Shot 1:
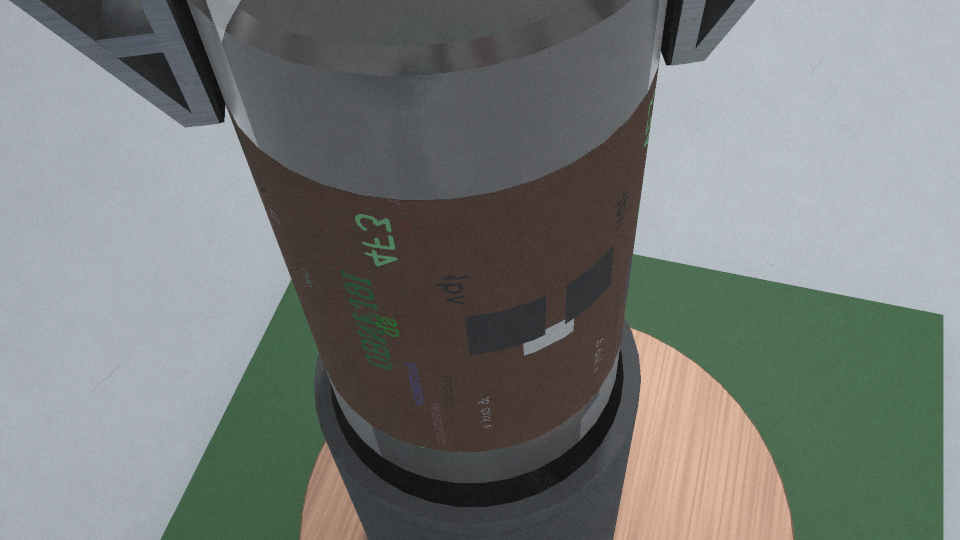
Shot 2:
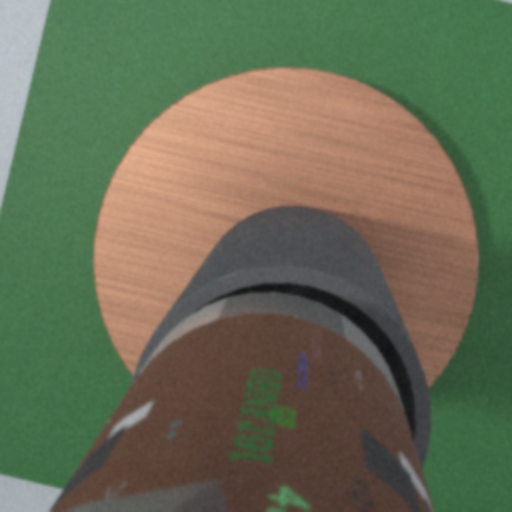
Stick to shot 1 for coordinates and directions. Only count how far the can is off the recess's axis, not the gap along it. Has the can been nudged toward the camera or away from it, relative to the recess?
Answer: Away from it
